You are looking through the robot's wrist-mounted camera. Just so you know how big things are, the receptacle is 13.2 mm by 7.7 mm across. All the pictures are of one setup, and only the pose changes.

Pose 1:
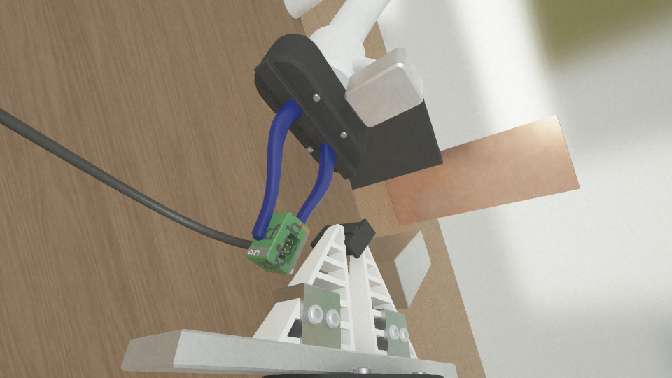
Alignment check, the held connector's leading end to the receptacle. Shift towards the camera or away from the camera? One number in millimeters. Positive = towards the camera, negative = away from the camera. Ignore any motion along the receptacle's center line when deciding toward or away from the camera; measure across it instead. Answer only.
9.5
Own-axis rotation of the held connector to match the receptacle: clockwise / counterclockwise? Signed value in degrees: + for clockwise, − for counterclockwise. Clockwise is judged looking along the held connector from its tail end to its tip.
-15
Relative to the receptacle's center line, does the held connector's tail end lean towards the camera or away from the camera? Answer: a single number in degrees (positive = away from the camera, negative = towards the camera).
-12
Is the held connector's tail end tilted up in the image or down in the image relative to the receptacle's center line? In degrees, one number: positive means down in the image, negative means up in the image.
-2
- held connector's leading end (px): (322, 240)

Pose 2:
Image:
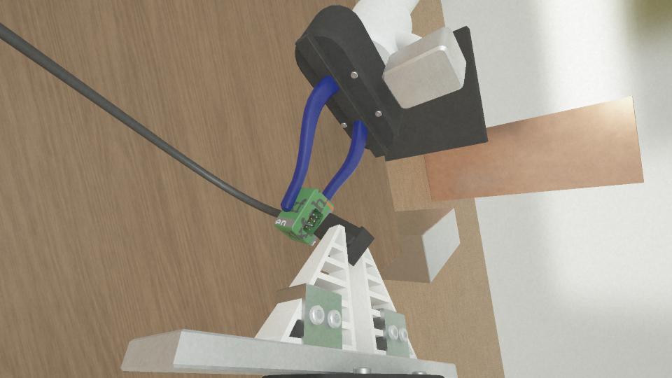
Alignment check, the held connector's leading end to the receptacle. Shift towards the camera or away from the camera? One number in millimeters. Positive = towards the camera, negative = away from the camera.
-1.2
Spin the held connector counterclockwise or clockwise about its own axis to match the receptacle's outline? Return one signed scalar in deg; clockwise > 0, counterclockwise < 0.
-1
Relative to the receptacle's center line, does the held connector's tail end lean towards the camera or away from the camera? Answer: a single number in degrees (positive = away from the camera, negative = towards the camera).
-11
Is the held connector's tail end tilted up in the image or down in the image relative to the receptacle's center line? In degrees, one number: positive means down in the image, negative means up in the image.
11
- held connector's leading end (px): (326, 226)

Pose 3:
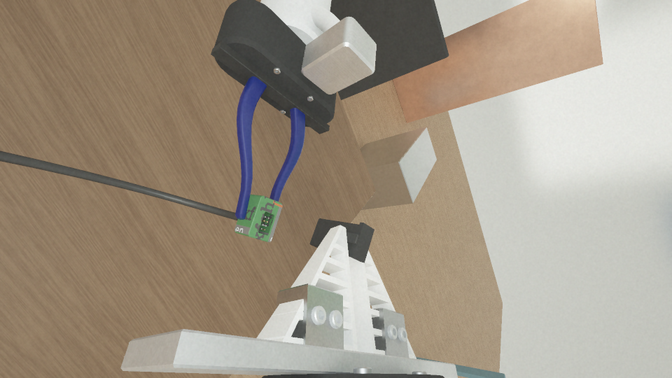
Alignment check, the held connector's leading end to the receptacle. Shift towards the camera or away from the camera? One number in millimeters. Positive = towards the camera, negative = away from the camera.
-7.5
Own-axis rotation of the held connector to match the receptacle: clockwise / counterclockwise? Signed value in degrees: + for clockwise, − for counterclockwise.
-5
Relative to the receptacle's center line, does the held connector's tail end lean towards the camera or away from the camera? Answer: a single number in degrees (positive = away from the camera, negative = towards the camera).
-3
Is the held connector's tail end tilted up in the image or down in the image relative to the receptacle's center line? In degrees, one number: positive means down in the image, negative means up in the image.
0
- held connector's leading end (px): (319, 233)
